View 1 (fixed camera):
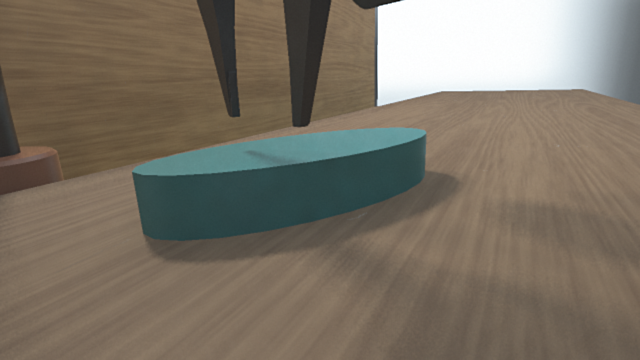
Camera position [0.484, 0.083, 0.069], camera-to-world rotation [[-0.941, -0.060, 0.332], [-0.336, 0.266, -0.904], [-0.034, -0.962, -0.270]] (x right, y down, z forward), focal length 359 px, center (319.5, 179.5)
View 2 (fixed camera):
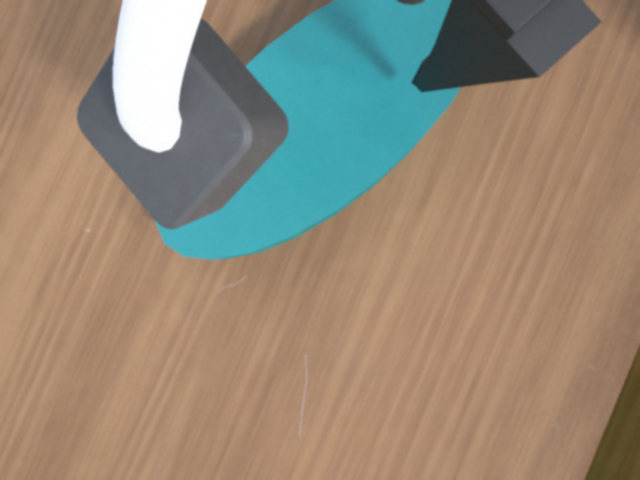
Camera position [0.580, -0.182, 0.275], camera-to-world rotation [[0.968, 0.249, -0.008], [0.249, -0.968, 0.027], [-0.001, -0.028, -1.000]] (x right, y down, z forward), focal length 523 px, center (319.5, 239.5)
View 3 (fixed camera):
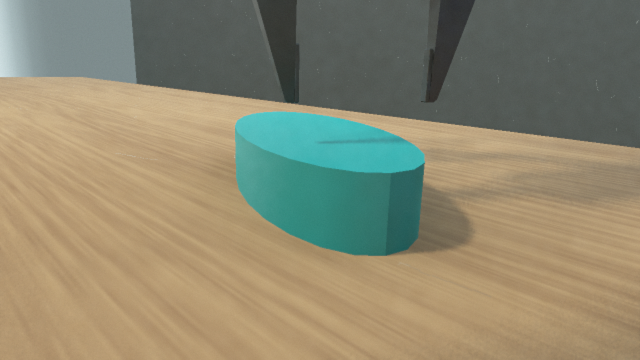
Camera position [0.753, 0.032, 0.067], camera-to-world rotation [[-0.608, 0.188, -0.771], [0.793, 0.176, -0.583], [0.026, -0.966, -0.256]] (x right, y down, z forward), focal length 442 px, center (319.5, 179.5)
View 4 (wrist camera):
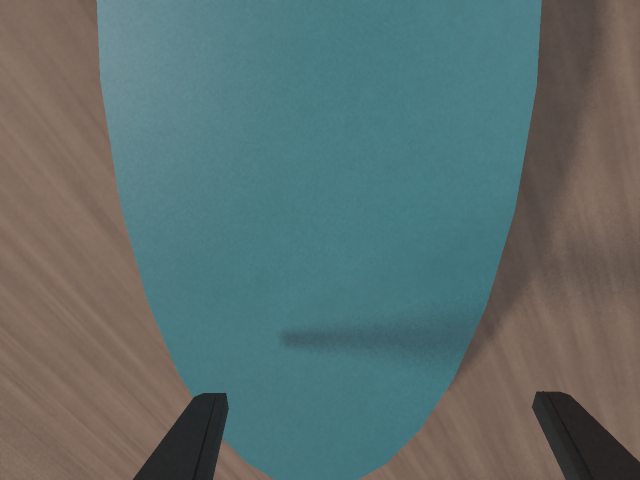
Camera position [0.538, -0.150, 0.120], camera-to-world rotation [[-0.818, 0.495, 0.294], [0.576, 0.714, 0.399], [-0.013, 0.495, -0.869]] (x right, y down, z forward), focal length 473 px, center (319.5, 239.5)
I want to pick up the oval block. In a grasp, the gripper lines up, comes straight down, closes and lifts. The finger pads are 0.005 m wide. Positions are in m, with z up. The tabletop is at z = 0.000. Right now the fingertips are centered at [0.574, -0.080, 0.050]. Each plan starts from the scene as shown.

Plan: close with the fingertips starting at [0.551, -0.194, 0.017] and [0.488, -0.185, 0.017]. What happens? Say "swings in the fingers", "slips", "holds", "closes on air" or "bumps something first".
slips

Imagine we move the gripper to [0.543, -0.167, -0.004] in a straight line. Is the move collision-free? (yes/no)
no
